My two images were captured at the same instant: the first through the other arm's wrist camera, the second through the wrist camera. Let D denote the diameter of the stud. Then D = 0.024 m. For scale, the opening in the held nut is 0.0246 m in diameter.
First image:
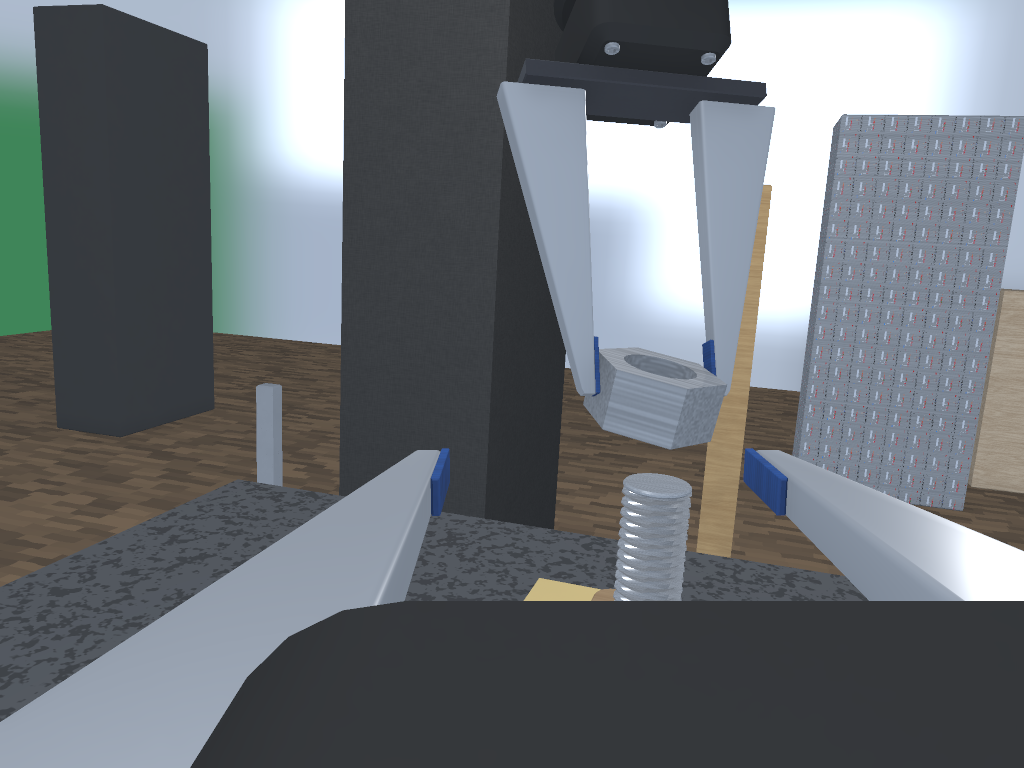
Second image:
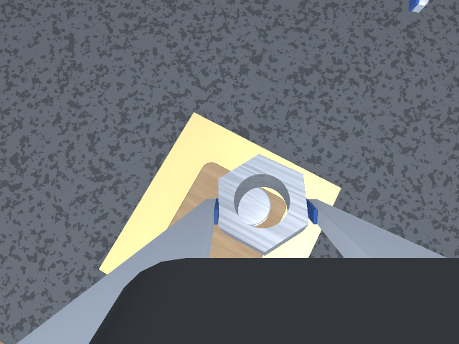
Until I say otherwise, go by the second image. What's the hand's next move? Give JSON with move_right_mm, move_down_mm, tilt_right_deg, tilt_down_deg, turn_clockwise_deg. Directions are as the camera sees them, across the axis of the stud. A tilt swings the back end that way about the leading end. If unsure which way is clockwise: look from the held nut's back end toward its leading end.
{"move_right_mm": -4.4, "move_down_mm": -4.6, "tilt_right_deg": 7, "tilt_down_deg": 8, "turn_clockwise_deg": 0}

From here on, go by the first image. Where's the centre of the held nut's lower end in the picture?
(645, 423)

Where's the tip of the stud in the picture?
(657, 482)

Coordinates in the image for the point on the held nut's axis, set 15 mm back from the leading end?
(656, 381)

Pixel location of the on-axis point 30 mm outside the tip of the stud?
(665, 396)

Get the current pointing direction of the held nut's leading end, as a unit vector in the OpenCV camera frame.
[-0.19, 0.94, 0.29]

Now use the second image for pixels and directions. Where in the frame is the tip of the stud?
(250, 205)

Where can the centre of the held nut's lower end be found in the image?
(262, 210)

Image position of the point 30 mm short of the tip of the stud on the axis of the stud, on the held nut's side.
(255, 198)

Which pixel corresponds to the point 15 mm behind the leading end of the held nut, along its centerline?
(261, 203)

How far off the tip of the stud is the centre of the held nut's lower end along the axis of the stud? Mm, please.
19.6 mm

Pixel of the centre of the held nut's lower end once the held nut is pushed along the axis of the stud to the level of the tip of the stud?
(258, 213)

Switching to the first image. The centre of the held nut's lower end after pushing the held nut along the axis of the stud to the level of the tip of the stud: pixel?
(640, 478)

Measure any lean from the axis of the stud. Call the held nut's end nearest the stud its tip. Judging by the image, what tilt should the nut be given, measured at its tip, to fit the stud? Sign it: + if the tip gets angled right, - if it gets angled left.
9°

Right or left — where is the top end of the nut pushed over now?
It is pushed over to the right.
